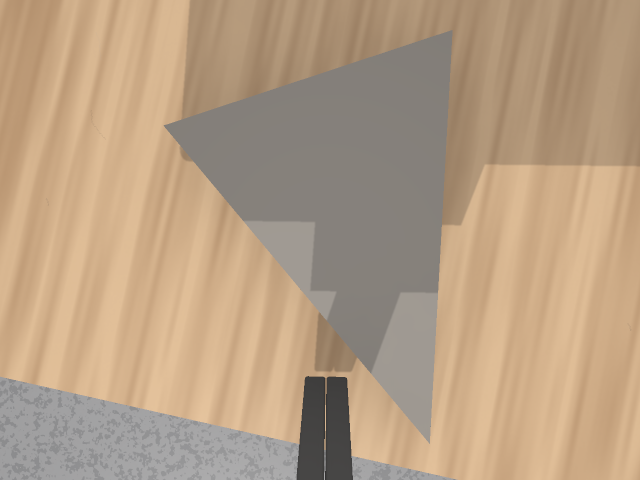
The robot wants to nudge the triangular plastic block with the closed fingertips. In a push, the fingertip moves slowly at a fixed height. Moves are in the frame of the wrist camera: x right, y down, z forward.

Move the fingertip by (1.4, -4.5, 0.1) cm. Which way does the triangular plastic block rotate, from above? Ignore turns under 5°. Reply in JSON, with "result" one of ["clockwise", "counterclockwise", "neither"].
{"result": "counterclockwise"}

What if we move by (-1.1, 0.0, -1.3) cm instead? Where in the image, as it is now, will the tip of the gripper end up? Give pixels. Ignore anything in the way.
(272, 418)

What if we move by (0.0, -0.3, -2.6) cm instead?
(327, 430)
